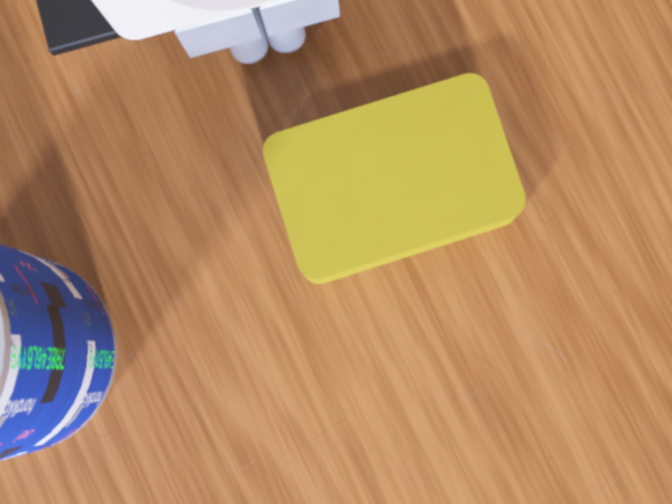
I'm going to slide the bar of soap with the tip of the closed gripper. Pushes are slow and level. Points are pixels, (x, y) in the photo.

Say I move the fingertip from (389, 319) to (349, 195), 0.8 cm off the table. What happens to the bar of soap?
It slides, and turns clockwise by about 25° (seen from above).
